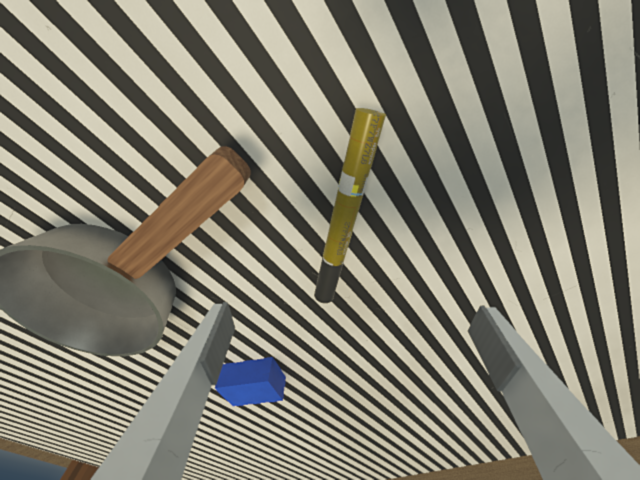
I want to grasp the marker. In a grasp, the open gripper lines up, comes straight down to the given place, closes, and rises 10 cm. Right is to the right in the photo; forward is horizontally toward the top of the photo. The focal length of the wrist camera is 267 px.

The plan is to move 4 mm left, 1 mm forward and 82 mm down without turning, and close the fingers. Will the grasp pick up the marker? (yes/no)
yes

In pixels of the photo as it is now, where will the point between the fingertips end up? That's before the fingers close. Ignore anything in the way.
(336, 214)

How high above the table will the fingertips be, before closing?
8 mm

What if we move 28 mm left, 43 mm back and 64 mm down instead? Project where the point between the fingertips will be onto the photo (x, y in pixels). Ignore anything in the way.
(300, 281)

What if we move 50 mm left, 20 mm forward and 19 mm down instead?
(234, 246)
